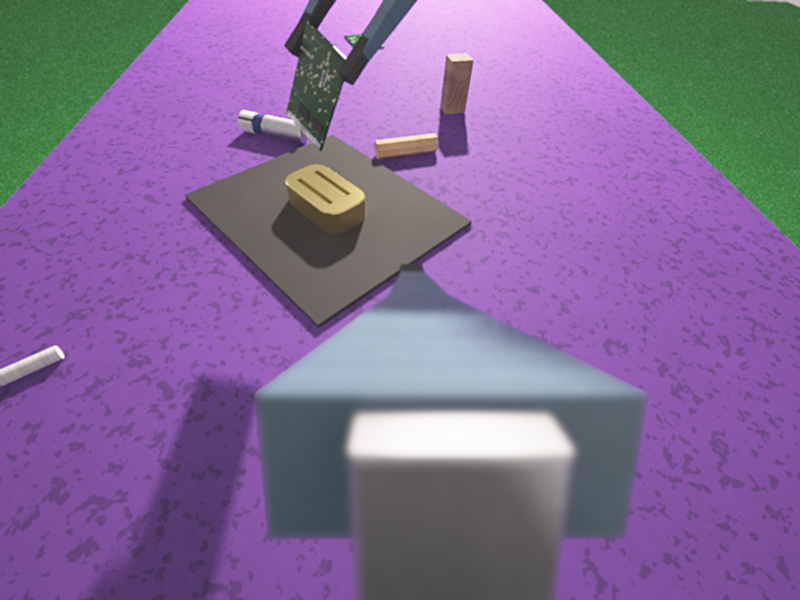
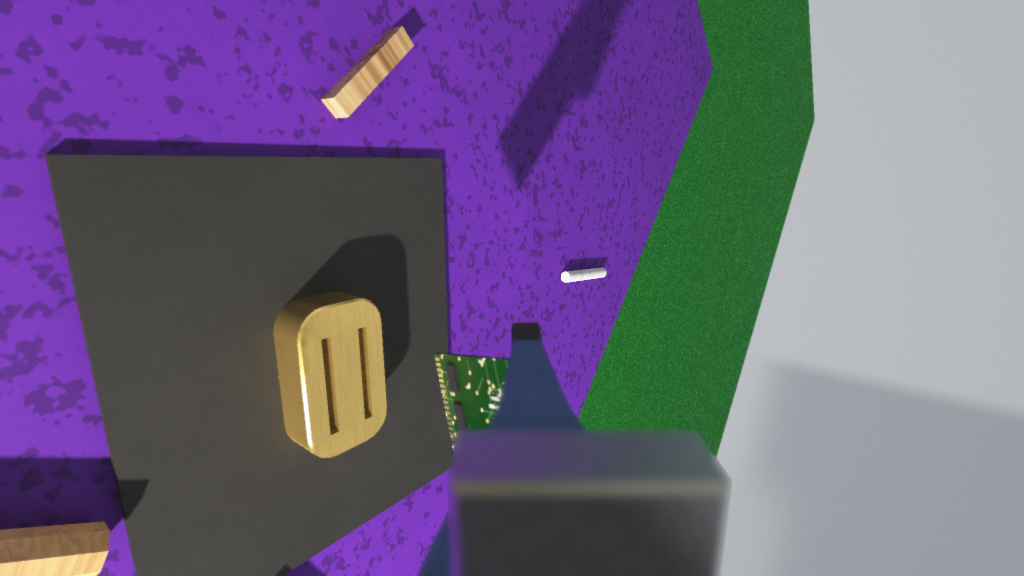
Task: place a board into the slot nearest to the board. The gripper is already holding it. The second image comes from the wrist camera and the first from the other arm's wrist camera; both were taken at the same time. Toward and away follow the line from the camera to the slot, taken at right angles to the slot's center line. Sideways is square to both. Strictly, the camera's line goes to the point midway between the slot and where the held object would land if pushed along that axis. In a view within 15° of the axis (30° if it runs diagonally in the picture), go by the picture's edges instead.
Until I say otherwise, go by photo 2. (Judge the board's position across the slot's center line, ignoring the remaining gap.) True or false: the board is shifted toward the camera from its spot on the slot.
False

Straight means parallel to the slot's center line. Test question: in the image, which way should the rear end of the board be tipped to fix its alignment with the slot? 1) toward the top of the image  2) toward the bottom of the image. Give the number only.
2

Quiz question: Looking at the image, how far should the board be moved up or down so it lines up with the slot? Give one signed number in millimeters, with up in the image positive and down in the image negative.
-1.1 mm

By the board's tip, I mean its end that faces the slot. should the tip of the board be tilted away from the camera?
no
